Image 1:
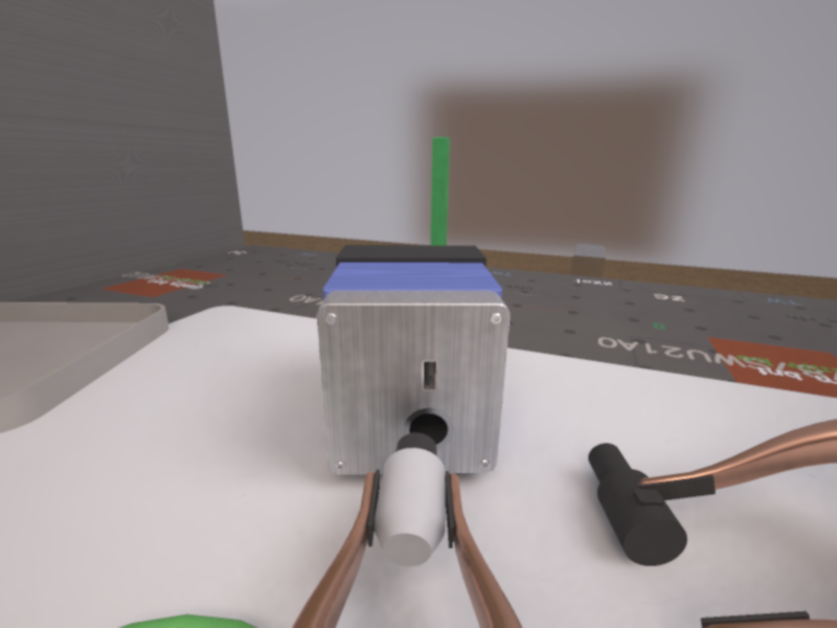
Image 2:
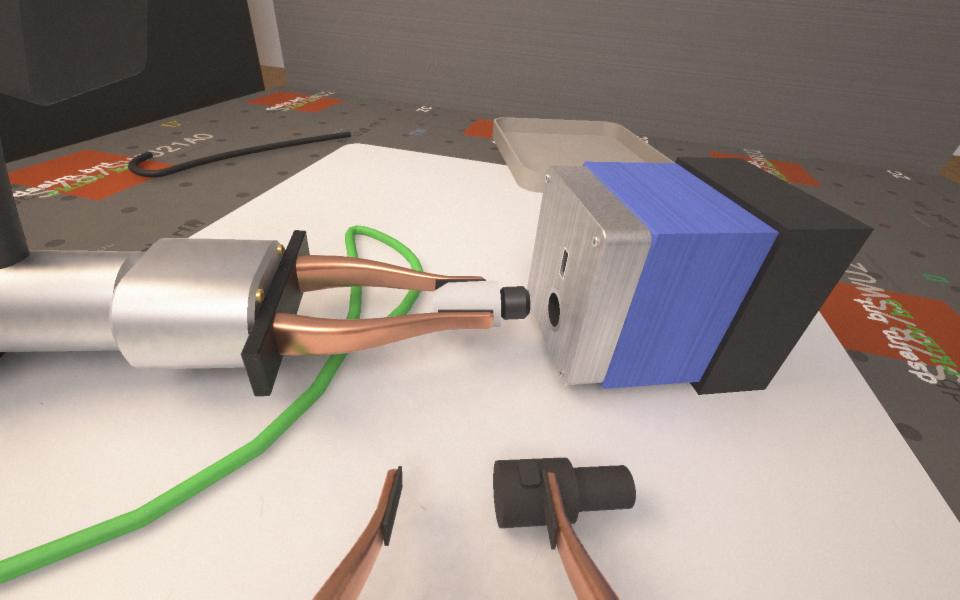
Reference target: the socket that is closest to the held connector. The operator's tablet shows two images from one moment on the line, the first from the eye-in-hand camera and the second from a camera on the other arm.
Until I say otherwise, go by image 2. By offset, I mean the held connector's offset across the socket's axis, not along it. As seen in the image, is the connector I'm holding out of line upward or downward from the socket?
upward
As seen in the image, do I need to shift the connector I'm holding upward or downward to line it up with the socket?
downward
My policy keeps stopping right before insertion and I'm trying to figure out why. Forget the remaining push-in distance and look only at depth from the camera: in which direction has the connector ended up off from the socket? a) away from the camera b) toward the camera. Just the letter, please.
a
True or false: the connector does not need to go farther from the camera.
True
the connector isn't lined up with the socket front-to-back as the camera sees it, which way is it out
back, away from the camera
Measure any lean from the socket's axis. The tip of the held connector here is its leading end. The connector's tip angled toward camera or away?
toward
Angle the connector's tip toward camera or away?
away
